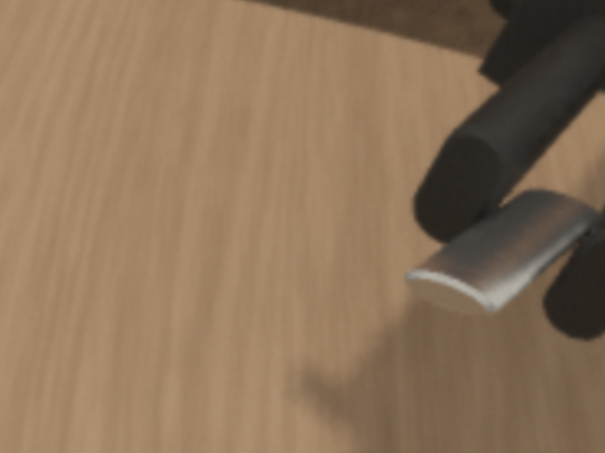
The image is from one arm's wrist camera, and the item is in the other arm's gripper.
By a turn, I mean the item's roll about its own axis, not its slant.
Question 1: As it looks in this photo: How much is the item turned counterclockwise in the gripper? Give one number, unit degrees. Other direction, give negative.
30

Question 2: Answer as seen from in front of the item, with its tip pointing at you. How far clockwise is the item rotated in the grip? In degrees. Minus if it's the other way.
-30

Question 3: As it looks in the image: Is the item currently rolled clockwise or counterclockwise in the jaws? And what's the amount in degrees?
30 deg counterclockwise

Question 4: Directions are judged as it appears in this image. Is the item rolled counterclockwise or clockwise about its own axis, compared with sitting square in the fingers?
Counterclockwise
